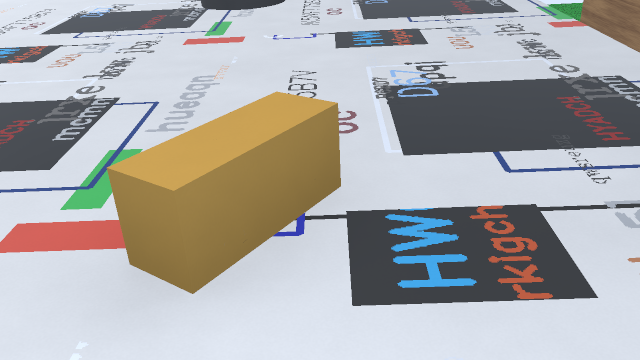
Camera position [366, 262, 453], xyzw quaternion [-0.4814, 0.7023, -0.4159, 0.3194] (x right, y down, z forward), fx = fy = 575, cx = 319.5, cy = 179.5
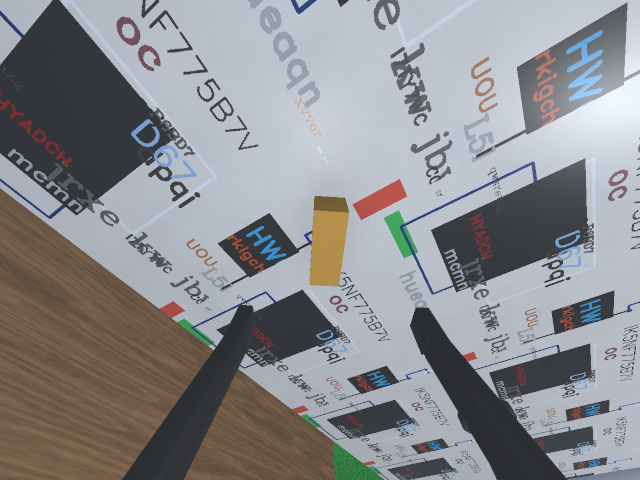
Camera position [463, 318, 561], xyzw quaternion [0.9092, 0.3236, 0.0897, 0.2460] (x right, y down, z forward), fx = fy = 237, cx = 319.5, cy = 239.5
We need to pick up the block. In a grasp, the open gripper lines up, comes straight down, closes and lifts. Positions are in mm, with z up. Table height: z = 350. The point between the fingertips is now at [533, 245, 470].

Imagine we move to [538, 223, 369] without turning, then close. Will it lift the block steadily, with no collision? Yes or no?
Yes

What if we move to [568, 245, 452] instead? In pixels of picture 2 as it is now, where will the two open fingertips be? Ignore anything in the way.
[306, 317] and [437, 319]

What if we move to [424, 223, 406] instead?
[118, 185] and [249, 187]

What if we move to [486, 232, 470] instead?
[160, 288] and [333, 290]

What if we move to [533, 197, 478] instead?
[209, 369] and [355, 371]

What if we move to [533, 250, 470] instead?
[259, 309] and [420, 311]

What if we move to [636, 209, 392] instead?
[340, 319] and [424, 320]

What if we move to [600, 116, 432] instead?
[253, 386] and [341, 387]

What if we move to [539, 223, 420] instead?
[261, 283] and [373, 284]
